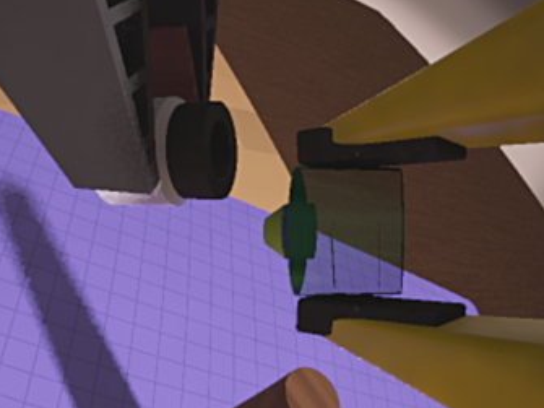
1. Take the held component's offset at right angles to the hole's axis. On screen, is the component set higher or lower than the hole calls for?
lower

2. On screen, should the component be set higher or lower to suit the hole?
higher

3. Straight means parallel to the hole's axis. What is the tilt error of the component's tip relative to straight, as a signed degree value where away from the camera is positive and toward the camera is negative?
-3°

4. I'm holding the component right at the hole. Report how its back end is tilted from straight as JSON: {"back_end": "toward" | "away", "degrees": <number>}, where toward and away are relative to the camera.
{"back_end": "away", "degrees": 3}

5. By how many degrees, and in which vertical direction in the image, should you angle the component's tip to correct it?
2° up

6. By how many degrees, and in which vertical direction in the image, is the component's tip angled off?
2° down

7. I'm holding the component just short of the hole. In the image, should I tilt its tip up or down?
Up

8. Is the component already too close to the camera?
No
